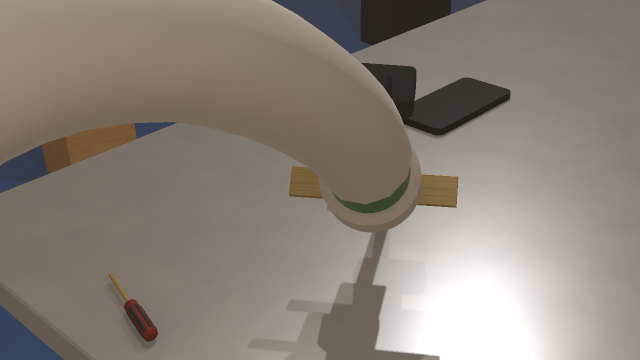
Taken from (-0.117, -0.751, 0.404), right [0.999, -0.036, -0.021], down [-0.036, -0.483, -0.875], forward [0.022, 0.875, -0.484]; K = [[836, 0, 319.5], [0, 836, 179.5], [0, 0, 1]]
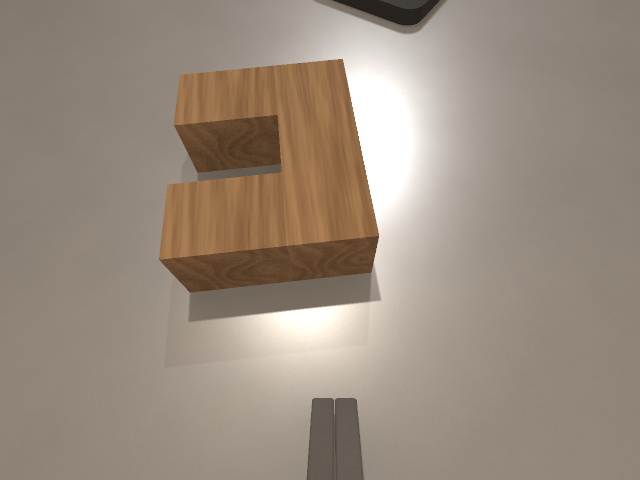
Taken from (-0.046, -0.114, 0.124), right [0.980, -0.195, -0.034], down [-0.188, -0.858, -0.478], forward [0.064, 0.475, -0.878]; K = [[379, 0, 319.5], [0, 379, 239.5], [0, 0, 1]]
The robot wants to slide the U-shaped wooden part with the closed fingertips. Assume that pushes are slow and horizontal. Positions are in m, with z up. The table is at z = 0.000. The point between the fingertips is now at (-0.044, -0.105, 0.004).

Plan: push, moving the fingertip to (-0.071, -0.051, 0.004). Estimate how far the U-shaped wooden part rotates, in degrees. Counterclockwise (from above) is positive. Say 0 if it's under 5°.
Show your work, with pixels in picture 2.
The push goes from (334, 410) to (226, 263).
In picture 2, it goes mostly up.
The center of mass is at (279, 168). Projected to the push's height, it's at (282, 183).
The push's line passes left of the center of mass.
Pushing up, left of the center of mass, turns it clockwise.
Answer: -11
